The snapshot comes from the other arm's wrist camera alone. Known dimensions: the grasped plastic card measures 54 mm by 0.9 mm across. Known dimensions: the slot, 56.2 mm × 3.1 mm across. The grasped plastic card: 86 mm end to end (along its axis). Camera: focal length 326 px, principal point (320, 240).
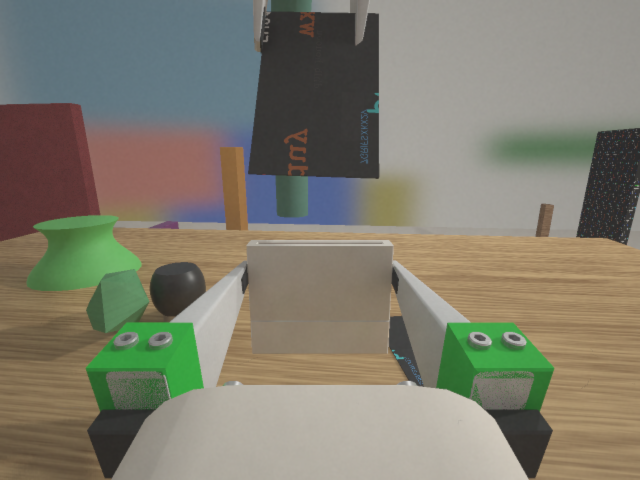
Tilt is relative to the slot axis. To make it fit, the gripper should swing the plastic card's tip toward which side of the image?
Right
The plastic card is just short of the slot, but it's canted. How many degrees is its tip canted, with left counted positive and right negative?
+2.9°
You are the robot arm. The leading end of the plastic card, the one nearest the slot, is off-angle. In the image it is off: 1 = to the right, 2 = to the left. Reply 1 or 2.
2
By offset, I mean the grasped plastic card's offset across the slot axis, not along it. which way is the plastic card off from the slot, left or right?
left
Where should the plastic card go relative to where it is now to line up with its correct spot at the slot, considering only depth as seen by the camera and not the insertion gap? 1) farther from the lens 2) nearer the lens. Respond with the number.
1
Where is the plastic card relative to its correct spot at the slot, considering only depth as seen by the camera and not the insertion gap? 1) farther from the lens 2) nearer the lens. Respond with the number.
2
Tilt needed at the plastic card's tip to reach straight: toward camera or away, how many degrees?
Away, 28.5°
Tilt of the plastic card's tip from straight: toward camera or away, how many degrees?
Toward, 28.5°
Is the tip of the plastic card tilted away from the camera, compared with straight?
No
